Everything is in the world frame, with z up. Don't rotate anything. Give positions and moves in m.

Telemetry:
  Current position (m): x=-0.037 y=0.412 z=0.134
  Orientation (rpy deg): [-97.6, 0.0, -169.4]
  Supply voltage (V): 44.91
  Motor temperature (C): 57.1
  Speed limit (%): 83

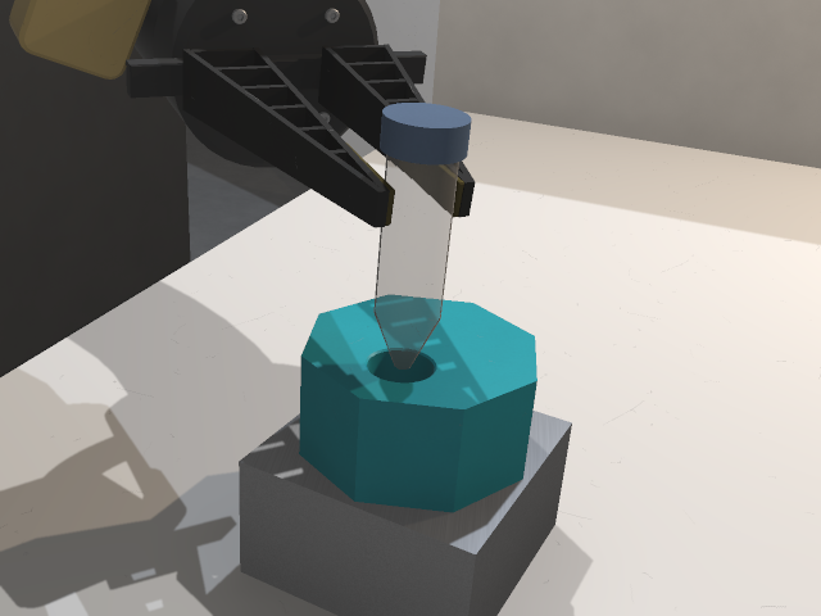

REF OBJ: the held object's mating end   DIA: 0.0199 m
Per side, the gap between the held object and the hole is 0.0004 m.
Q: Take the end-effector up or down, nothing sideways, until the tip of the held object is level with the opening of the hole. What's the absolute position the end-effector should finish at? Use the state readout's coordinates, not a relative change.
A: x=-0.037 y=0.412 z=0.134
